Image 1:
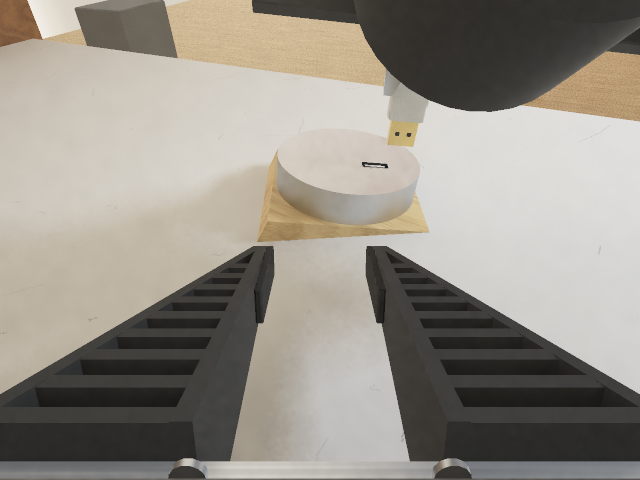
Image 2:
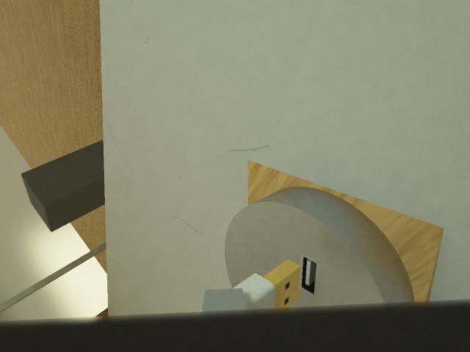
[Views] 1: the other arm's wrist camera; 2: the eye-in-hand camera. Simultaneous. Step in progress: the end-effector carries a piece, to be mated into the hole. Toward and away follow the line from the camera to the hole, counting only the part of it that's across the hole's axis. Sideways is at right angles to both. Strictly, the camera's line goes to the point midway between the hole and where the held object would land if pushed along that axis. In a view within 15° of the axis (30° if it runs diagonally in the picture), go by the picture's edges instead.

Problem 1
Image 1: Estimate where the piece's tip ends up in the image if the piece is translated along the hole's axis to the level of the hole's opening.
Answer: [394, 170]
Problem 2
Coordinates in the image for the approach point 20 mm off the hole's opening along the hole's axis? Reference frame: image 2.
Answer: [267, 308]
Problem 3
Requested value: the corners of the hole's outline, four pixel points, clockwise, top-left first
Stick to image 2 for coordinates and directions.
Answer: [303, 256], [316, 263], [314, 294], [301, 287]
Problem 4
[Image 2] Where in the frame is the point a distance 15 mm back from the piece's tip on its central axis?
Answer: [257, 307]
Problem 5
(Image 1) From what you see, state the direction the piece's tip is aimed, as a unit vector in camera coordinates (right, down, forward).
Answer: [-0.09, 0.80, 0.59]
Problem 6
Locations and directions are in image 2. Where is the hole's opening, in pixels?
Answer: [308, 275]
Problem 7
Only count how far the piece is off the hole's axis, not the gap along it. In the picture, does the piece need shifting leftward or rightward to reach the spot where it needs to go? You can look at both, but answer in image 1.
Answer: It needs shifting leftward.
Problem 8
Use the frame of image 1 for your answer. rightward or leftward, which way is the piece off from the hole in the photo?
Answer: rightward
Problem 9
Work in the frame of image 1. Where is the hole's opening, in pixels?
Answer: [375, 165]
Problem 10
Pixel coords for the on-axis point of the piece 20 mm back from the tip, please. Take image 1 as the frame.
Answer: [408, 101]
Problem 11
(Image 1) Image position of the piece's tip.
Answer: [399, 144]
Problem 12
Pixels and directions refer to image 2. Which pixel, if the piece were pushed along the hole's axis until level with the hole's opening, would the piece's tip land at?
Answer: [320, 258]
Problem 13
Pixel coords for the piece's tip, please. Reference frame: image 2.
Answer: [293, 279]
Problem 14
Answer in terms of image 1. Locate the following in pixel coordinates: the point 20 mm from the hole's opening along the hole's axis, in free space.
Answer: [382, 125]
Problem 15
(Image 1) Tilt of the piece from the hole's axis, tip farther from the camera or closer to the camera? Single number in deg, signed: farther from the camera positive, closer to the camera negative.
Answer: 0
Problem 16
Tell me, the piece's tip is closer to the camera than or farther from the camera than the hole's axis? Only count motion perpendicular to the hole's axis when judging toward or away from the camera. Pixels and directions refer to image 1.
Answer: closer
